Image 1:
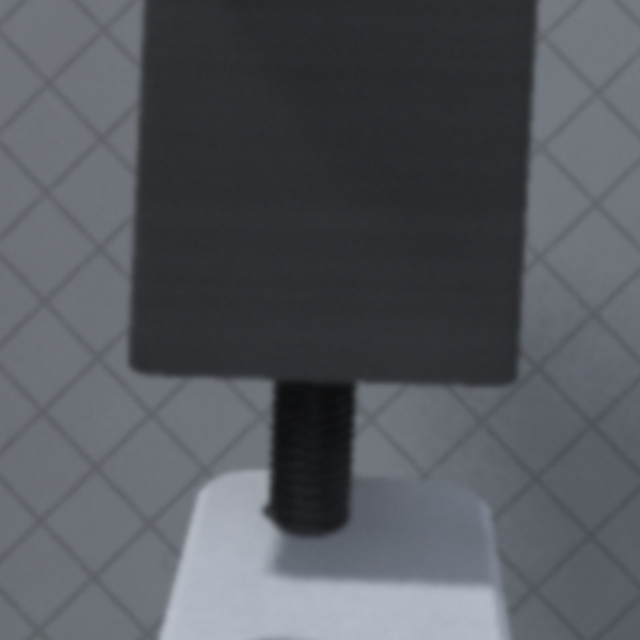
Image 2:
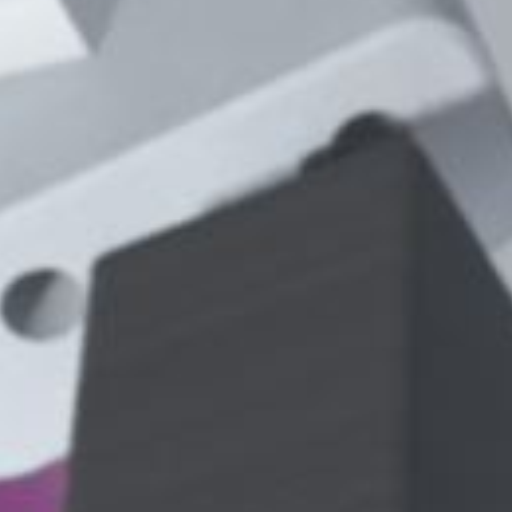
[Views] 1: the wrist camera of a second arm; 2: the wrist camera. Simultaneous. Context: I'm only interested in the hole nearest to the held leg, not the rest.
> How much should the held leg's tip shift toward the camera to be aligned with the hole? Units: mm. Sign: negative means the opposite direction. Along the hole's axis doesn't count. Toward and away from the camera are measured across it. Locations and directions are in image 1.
-3.1
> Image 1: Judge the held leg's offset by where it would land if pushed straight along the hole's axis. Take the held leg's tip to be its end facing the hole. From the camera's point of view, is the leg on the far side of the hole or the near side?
The near side
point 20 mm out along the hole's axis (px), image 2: [425, 305]
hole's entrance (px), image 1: [306, 513]
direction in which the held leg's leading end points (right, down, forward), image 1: [-0.04, 0.94, 0.32]
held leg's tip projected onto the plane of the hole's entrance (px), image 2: [335, 168]
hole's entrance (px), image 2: [371, 148]
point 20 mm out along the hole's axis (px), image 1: [320, 241]
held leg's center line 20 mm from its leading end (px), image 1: [321, 258]
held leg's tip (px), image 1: [308, 517]
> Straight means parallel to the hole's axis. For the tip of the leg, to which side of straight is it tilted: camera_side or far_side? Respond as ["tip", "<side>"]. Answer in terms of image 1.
["tip", "far_side"]
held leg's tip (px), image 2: [336, 174]
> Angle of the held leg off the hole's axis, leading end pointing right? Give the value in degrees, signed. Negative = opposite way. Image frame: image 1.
0
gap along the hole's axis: 0.7 mm
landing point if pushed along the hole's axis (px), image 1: [308, 527]
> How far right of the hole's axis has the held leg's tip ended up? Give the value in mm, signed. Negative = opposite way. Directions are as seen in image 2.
-3.0
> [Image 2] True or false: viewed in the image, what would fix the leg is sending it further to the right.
True
